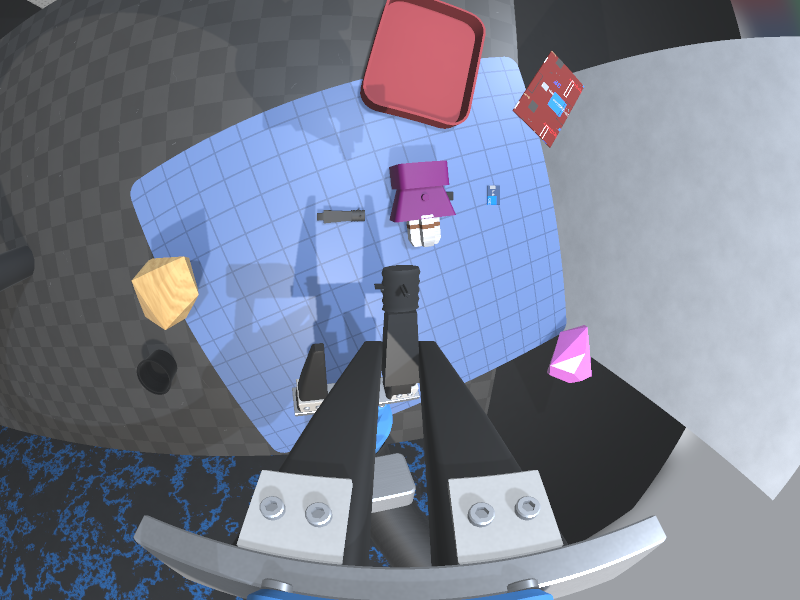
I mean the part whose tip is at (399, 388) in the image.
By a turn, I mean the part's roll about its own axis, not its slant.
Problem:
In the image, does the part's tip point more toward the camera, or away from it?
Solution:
away
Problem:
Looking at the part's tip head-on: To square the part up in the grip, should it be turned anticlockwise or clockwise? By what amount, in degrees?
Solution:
anticlockwise, 11°
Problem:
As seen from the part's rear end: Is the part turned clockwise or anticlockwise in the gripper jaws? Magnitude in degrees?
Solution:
anticlockwise, 11°
